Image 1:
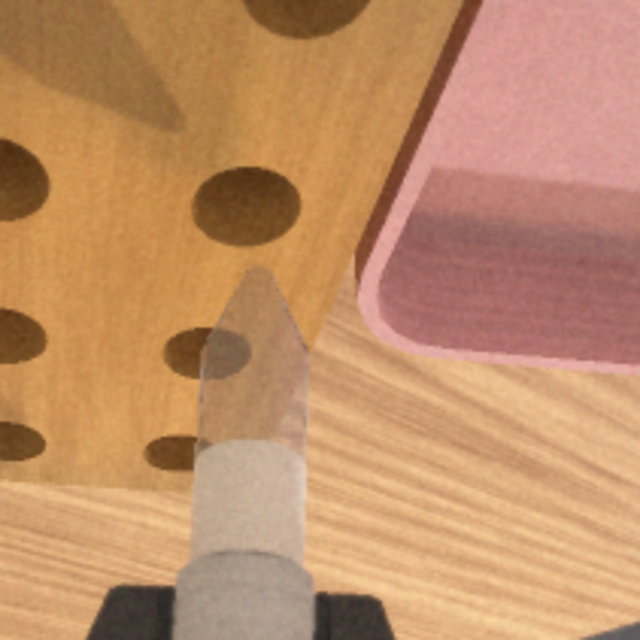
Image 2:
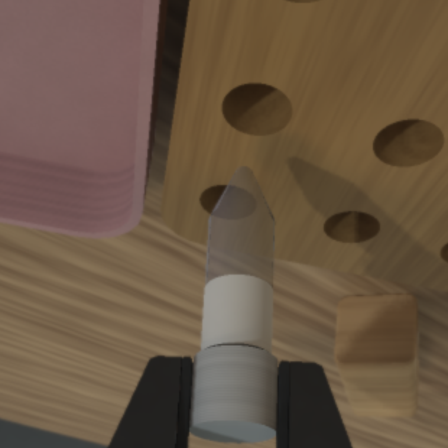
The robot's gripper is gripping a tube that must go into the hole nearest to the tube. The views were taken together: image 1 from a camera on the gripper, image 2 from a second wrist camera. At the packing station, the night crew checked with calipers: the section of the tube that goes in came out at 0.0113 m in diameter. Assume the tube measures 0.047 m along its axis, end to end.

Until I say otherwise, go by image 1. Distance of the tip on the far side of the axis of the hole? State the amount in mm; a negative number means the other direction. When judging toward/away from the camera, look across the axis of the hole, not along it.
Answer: -2.5
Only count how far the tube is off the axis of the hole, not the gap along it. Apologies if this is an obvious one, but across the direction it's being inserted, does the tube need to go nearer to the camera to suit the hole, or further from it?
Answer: further
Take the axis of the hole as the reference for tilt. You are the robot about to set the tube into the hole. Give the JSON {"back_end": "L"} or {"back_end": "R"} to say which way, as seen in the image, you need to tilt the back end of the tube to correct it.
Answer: {"back_end": "R"}
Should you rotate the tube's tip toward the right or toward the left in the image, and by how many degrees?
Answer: Toward the left, 3.7°
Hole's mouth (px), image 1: (246, 209)
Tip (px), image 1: (259, 274)
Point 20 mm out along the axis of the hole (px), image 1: (250, 364)
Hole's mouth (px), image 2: (257, 110)
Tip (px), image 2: (244, 171)
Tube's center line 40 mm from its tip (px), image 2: (234, 388)
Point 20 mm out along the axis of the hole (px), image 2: (245, 210)
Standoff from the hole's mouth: 10.7 mm
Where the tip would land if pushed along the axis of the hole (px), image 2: (250, 120)
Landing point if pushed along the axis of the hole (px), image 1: (256, 192)
